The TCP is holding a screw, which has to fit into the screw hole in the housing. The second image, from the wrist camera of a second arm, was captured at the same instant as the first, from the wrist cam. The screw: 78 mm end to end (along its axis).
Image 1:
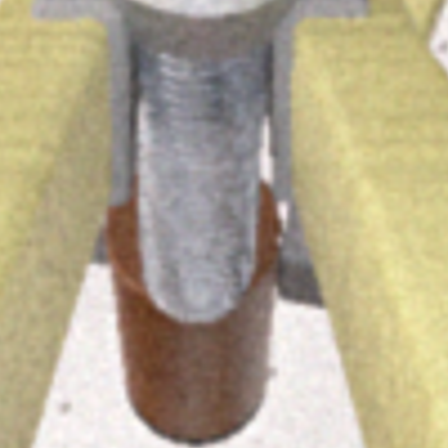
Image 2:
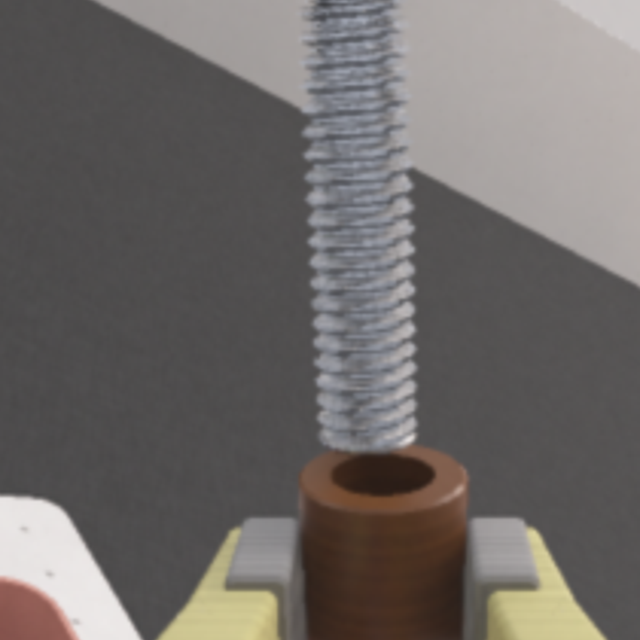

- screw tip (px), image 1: (197, 272)
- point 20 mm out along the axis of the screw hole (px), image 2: (380, 306)
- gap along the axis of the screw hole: 2 mm
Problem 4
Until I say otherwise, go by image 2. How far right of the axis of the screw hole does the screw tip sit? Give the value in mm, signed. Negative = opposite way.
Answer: -2
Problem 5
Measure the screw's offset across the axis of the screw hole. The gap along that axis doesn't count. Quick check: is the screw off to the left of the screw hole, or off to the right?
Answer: It's off to the left.
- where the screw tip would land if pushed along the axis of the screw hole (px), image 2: (368, 453)
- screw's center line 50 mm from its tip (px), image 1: (201, 67)
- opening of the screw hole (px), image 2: (382, 474)
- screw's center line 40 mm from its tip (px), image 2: (356, 85)
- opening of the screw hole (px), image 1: (193, 223)
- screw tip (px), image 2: (368, 439)
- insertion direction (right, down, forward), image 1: [0.01, 0.52, 0.85]
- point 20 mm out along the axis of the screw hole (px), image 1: (191, 147)
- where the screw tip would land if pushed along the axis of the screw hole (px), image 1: (197, 279)
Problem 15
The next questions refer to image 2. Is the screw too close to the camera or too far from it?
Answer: Too far
